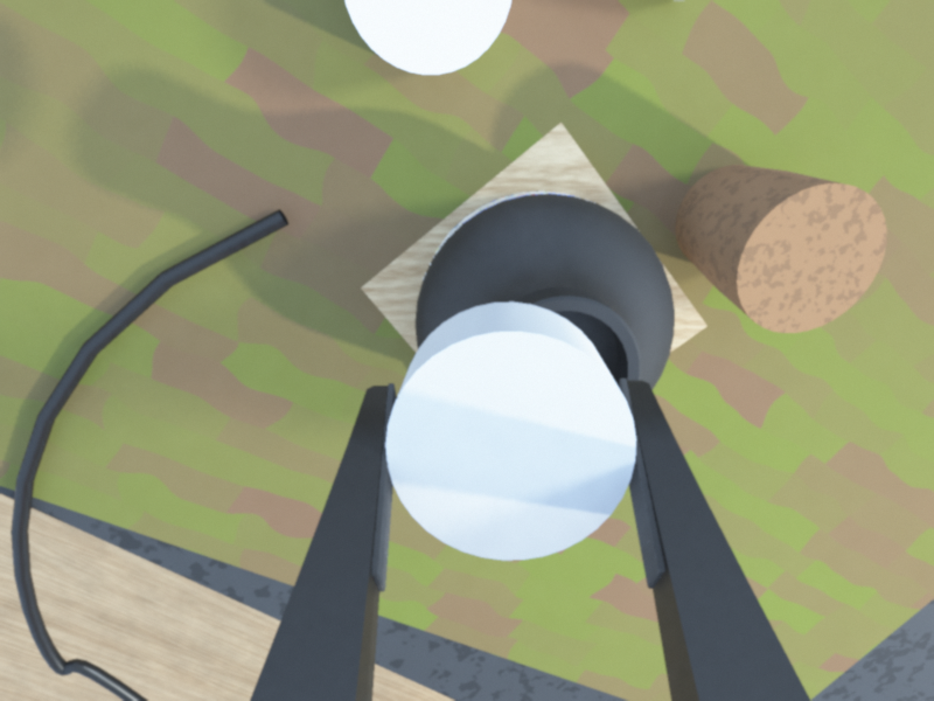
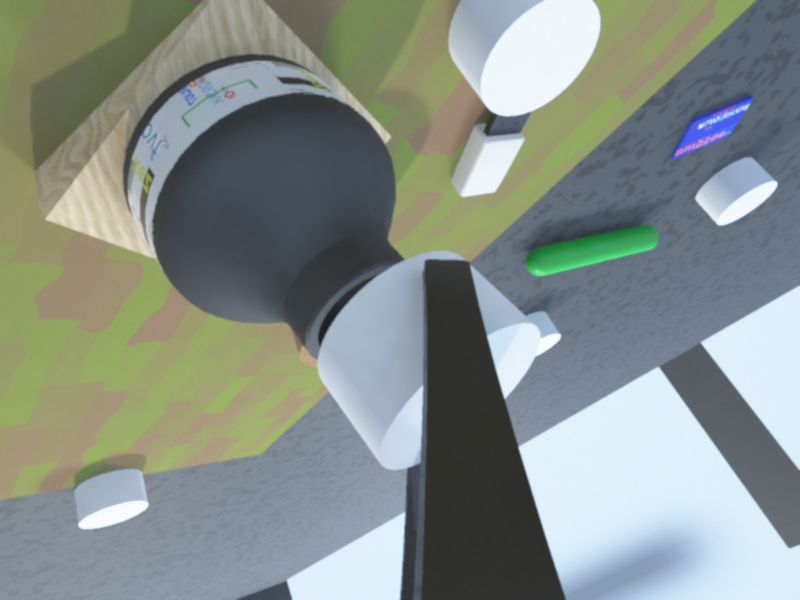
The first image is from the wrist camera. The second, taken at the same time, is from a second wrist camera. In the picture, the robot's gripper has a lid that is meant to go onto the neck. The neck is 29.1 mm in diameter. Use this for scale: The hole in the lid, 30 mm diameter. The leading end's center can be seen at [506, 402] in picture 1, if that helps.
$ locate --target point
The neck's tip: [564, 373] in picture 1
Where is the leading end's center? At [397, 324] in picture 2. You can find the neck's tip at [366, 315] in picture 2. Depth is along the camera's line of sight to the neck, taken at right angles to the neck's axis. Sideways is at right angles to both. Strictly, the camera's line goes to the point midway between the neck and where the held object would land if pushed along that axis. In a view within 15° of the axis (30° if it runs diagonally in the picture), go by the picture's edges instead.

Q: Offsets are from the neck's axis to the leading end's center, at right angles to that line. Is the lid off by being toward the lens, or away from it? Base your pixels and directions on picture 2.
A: Toward the lens, 11.0 mm.

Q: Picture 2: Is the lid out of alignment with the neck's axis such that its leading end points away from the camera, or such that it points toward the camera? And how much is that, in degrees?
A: 1 degree away

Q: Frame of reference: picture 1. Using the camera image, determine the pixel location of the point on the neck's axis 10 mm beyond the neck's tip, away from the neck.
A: [572, 391]

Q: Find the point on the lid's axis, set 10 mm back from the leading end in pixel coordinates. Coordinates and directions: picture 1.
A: [507, 425]

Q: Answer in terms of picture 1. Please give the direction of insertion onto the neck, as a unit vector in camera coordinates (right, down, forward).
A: [0.02, -0.28, 0.96]

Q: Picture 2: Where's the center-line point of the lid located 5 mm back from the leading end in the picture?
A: [413, 342]

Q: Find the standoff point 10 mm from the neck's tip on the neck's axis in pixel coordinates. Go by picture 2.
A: [392, 347]

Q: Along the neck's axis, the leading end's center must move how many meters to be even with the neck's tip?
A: 0.0124 m

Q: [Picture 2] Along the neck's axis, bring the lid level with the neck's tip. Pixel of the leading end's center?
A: [361, 283]

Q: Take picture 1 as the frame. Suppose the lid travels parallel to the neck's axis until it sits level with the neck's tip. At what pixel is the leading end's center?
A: [502, 379]
